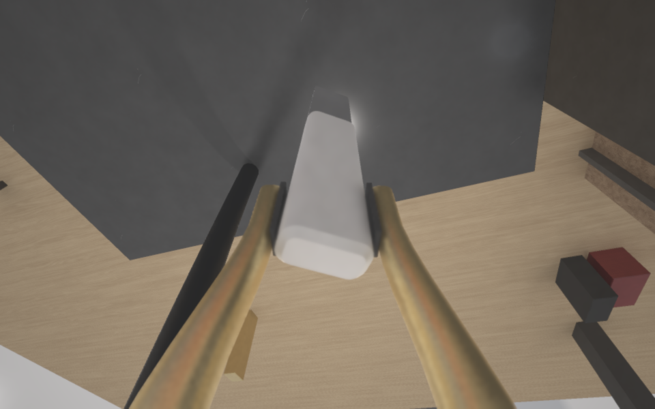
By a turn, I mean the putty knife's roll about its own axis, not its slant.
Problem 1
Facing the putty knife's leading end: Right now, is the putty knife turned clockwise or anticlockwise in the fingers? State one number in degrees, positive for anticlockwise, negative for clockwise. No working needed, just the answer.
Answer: 18
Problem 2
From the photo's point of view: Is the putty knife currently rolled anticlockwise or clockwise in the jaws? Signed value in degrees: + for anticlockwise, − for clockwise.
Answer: -18
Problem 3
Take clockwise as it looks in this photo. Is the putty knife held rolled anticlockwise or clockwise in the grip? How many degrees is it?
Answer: Clockwise, 18°
